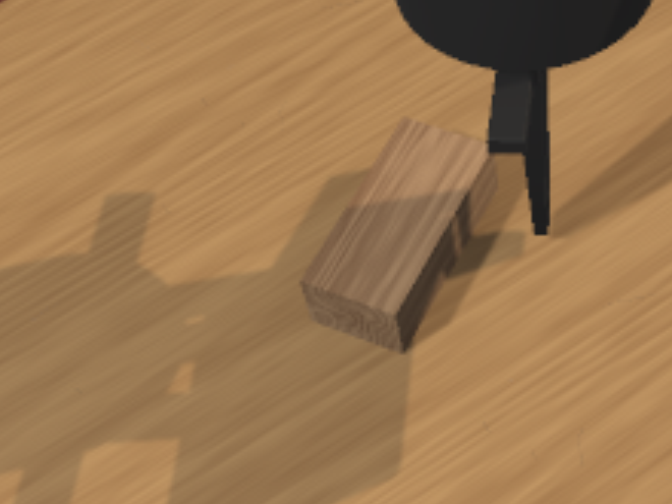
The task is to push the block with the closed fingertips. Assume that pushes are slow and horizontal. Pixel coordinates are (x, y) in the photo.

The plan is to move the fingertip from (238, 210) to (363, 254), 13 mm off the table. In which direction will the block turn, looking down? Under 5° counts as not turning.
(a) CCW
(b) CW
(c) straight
a
